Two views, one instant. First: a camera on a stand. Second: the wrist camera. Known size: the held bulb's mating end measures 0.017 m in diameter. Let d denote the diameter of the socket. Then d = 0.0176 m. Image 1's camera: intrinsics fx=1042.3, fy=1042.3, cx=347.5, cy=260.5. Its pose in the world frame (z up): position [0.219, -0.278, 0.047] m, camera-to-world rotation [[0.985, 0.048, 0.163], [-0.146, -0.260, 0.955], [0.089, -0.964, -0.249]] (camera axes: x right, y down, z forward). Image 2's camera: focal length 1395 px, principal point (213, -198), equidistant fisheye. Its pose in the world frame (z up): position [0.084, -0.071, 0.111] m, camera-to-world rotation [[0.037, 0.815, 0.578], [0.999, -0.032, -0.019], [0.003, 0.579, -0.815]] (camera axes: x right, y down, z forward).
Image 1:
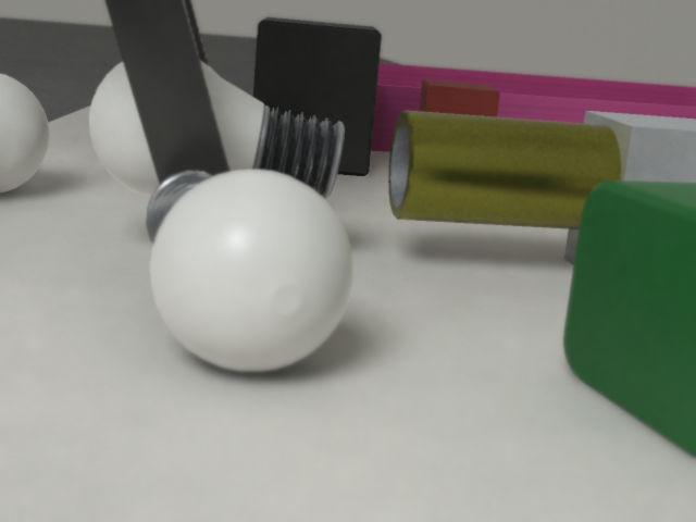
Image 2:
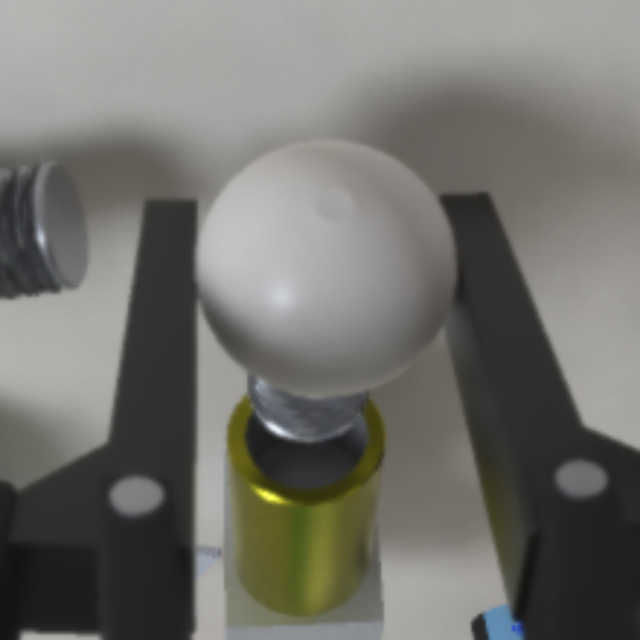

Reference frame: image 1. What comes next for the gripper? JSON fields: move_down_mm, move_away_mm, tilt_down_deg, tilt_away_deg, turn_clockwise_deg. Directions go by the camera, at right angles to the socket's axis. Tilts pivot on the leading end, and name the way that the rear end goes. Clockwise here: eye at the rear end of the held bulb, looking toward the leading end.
{"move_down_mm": 0.0, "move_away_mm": -0.1, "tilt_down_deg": 8, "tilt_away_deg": -1, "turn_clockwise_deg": 0}
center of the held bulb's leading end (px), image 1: (335, 160)
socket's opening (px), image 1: (399, 164)
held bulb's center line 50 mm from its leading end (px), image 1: (94, 109)
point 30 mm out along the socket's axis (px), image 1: (257, 155)
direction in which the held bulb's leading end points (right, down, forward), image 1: [0.97, 0.19, 0.16]
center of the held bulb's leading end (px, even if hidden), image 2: (308, 388)
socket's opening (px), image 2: (306, 435)
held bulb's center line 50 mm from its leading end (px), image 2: (334, 207)
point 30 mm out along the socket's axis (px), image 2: (309, 323)
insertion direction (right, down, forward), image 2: [0.04, 0.81, 0.58]
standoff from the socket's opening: 13.6 mm
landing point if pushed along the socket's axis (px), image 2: (306, 435)
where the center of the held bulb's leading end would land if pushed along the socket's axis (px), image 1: (399, 164)

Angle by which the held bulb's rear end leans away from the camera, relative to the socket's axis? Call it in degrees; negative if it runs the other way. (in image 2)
-8
